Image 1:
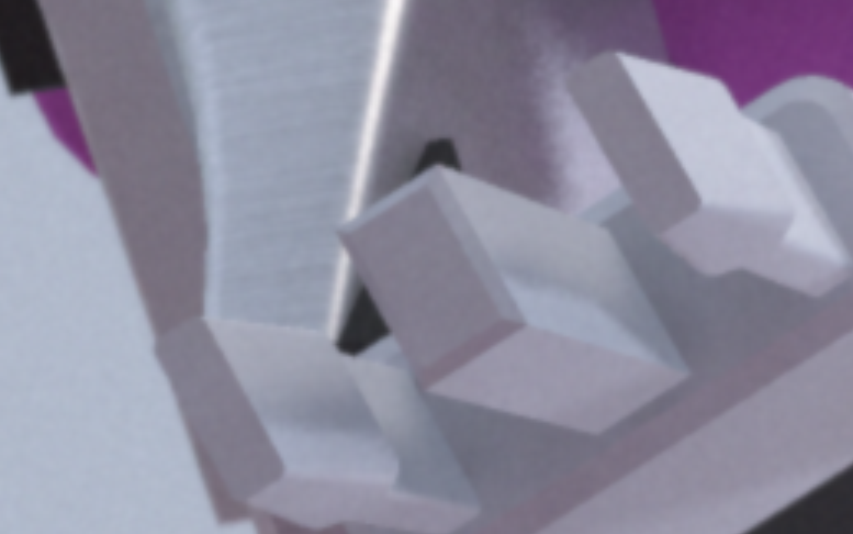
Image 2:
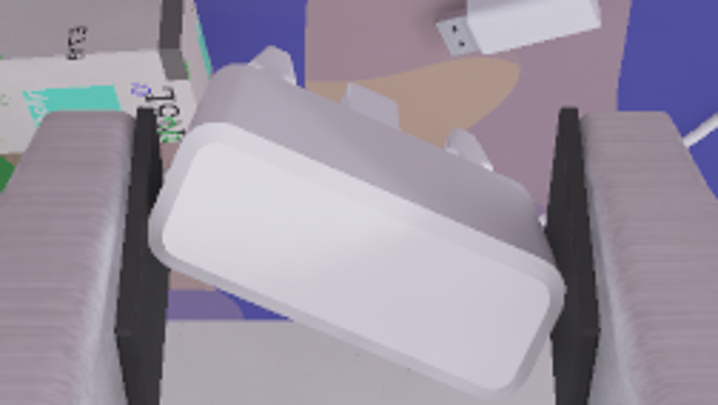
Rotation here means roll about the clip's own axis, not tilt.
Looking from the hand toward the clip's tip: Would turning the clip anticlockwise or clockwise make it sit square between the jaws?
Anticlockwise
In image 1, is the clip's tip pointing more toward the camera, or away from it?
Toward
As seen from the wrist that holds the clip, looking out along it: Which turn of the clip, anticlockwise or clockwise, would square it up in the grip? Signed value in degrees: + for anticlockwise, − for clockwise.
24
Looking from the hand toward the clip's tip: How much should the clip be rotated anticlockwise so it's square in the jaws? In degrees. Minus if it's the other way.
24
